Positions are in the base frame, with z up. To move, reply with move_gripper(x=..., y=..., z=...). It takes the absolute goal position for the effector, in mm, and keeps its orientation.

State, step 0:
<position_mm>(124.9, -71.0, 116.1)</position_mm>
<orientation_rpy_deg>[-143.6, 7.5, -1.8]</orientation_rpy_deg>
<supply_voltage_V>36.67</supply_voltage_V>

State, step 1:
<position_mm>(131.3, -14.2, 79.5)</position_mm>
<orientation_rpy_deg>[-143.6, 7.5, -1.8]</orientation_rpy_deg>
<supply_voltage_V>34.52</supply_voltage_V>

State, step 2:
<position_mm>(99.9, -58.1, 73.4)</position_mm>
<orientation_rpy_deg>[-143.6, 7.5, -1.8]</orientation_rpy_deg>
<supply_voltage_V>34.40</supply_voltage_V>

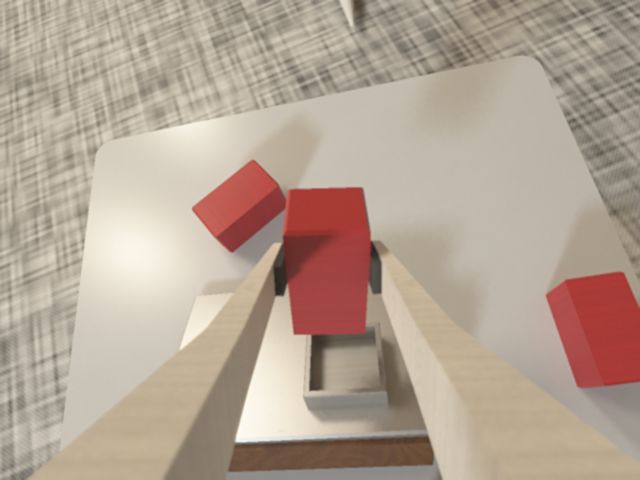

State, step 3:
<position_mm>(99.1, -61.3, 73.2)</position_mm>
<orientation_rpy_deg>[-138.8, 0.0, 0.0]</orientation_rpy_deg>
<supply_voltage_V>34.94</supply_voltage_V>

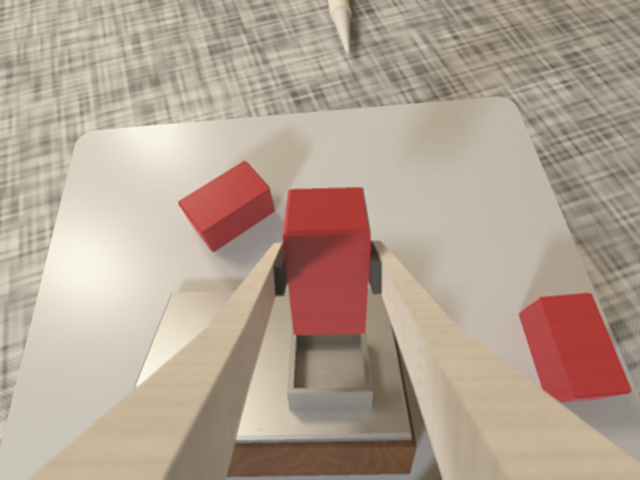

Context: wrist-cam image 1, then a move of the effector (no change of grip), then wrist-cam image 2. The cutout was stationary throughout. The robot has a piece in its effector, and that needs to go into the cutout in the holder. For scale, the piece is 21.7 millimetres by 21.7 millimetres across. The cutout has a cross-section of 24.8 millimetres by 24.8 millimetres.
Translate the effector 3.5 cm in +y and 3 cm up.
move_gripper(x=99.1, y=-26.3, z=103.2)
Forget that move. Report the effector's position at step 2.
(99.9, -58.1, 73.4)
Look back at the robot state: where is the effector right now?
(99.1, -61.3, 73.2)
